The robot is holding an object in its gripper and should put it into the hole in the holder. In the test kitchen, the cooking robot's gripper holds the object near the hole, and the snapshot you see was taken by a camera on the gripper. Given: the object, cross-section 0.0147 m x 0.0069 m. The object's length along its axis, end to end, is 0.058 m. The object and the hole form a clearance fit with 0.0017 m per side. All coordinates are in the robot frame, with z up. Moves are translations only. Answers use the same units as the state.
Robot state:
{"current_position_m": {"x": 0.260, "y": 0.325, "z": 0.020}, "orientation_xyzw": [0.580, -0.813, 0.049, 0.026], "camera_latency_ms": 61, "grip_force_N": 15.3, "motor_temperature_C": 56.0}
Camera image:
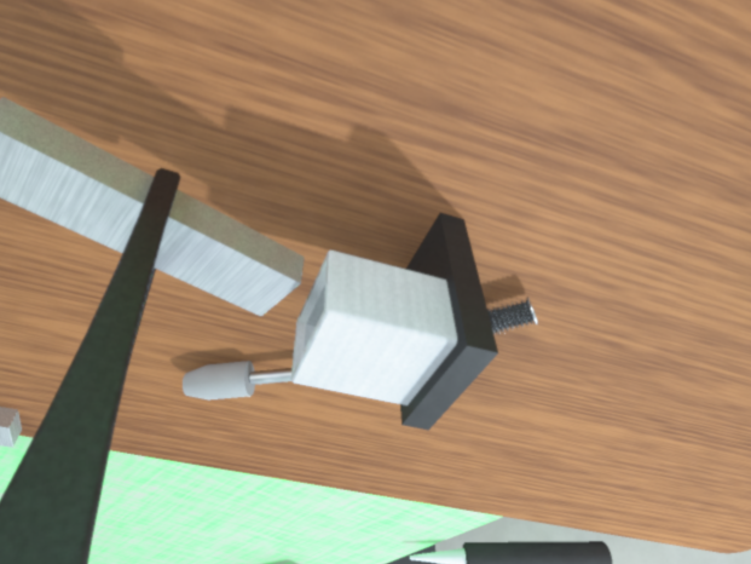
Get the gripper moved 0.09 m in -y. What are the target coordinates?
{"x": 0.260, "y": 0.235, "z": 0.020}
